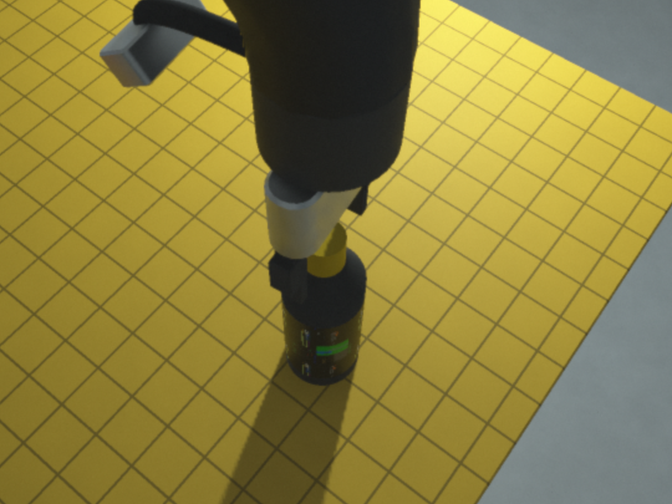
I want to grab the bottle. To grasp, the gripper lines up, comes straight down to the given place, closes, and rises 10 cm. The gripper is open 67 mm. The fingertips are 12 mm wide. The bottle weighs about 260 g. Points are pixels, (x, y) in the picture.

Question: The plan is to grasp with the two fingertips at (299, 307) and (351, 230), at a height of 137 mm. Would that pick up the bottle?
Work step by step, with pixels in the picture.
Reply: Way in: clear.
The fingers overlap it by 36 mm from their tips.
Width at the pads: 35 mm
Once gripped, the pads press on it about 30° from head-on.
Weight: about 260 g
Center of mass: (322, 310), 2 mm horizontally from the middle of where it's gripped
The pads can hold that.
Answer: Yes
